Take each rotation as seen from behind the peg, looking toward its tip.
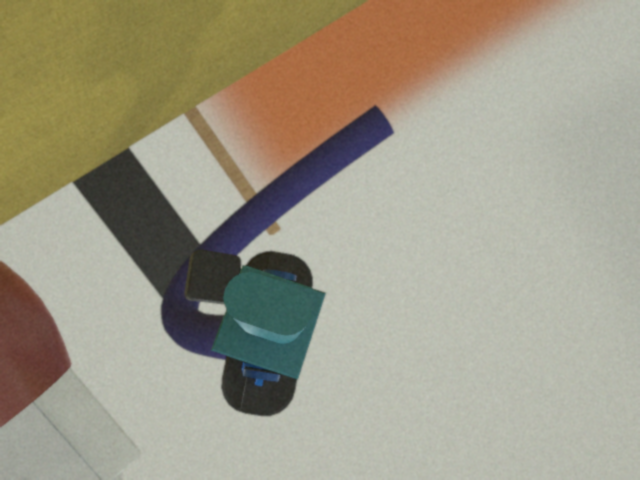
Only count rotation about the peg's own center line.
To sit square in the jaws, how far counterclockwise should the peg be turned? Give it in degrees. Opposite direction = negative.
-9
